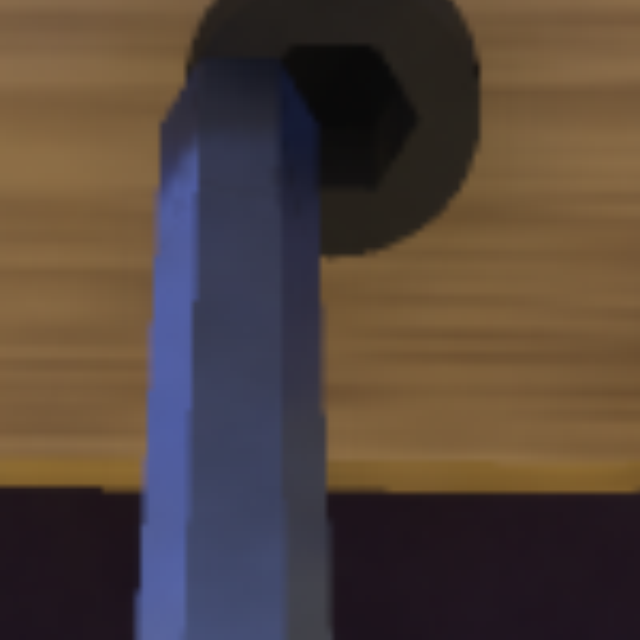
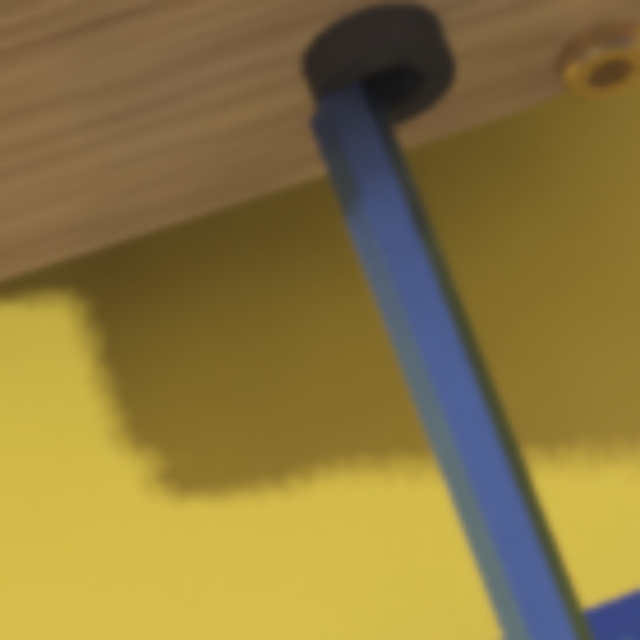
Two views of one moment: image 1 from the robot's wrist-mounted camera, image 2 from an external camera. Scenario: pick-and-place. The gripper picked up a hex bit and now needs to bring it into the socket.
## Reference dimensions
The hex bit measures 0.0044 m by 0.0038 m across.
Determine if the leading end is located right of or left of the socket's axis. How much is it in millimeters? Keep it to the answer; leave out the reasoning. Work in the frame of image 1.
left, 2.7 mm
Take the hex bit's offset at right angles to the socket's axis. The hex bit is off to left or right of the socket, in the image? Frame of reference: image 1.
Left
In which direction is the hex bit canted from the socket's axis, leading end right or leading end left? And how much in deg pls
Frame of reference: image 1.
0°
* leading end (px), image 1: (238, 120)
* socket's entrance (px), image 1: (333, 118)
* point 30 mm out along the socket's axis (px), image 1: (339, 534)
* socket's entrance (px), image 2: (387, 88)
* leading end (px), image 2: (343, 105)
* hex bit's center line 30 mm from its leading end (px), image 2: (515, 553)
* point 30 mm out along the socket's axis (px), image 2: (559, 537)
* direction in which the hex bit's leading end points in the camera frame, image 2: [-0.35, -0.75, 0.56]
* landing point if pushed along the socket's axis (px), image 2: (342, 103)
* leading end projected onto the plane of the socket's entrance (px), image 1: (239, 118)
